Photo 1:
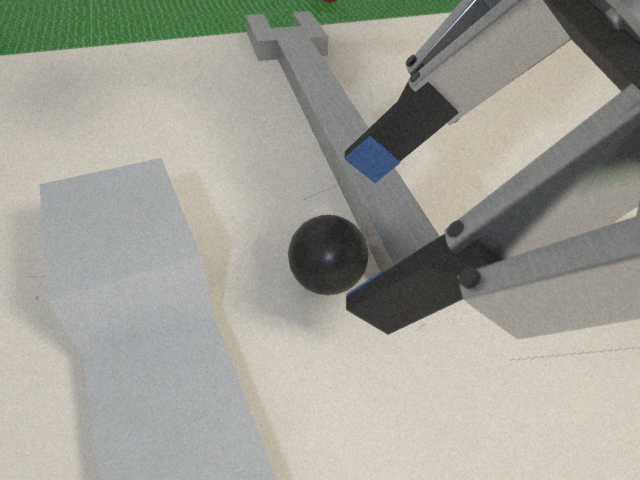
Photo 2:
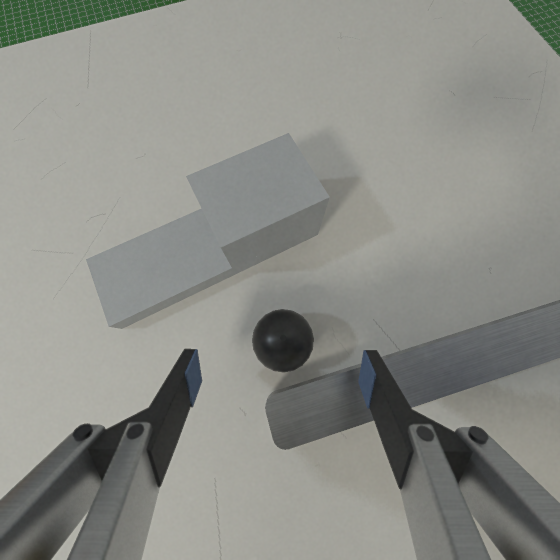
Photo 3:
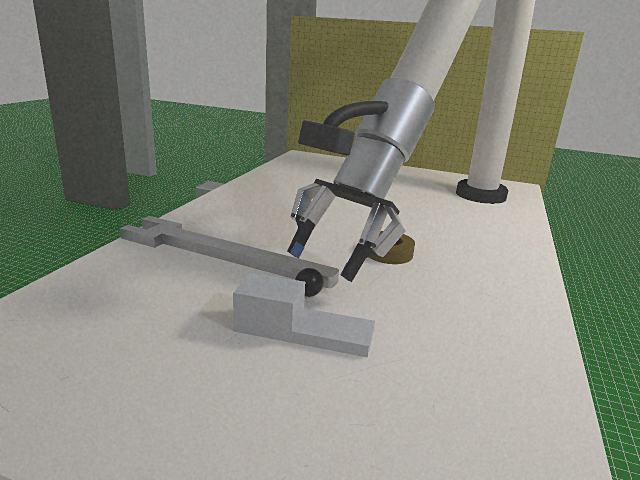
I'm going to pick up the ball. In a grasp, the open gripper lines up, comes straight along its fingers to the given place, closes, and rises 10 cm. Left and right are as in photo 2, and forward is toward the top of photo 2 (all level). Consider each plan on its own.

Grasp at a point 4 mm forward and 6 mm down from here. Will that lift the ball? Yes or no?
No

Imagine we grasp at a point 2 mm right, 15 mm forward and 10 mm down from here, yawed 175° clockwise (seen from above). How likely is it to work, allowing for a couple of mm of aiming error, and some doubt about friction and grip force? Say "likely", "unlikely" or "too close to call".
too close to call

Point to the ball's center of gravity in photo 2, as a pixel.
(282, 339)
